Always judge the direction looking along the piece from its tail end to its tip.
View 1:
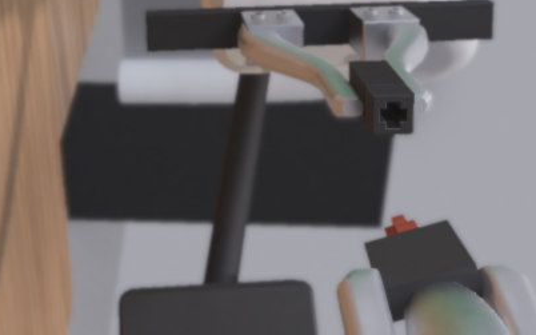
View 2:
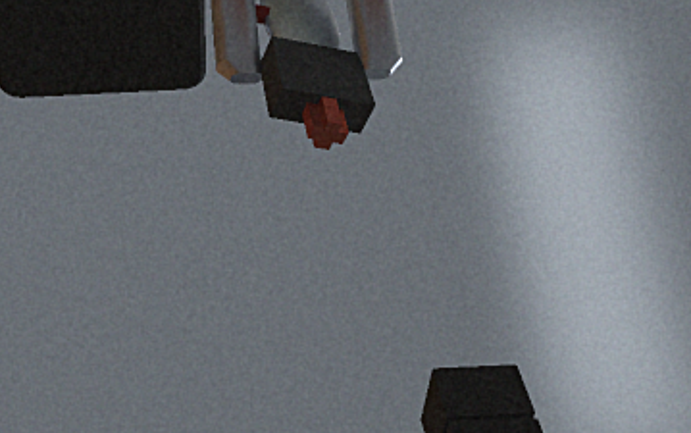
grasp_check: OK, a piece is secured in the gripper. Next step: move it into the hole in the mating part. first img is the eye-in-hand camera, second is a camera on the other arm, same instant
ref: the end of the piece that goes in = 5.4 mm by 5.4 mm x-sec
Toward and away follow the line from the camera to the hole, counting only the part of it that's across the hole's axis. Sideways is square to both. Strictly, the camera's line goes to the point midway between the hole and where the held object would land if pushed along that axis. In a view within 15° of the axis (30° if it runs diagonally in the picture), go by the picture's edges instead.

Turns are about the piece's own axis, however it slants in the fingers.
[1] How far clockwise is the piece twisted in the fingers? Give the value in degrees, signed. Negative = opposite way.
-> -16
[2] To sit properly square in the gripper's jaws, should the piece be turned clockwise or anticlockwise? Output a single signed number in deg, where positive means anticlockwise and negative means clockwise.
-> -16
